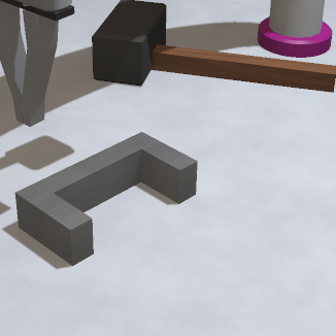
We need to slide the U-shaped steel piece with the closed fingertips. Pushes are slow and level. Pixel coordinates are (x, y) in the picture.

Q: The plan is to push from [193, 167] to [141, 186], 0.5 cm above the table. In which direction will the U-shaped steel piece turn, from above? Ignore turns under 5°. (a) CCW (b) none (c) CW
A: b
